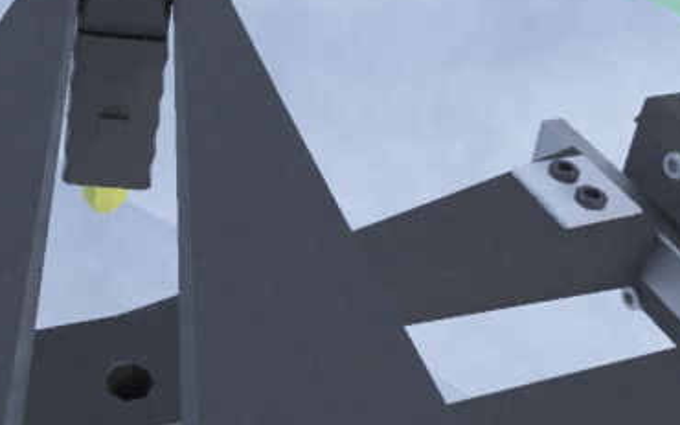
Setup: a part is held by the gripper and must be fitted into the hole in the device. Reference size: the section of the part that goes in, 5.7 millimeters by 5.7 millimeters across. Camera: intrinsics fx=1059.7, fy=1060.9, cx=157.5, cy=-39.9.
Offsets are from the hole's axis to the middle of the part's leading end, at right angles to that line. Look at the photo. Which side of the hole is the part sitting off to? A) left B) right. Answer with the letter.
A

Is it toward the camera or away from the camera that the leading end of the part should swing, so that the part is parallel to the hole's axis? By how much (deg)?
6° toward

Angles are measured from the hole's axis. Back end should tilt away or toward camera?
away

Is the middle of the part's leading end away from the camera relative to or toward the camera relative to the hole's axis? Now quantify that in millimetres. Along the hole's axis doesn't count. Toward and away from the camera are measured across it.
2.1 mm away

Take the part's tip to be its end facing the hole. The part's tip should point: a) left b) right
b

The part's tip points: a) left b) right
a

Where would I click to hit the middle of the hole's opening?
(129, 380)

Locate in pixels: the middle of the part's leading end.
(103, 202)

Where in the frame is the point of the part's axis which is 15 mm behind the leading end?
(113, 112)

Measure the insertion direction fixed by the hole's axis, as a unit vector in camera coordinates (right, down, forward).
[-0.06, 0.90, 0.44]

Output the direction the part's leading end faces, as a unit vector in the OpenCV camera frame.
[-0.10, 0.84, 0.52]

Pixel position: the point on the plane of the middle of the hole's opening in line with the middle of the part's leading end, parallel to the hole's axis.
(96, 366)

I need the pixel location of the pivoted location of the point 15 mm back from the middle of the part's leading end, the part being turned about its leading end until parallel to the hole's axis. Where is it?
(108, 104)

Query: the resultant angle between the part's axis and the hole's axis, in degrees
6
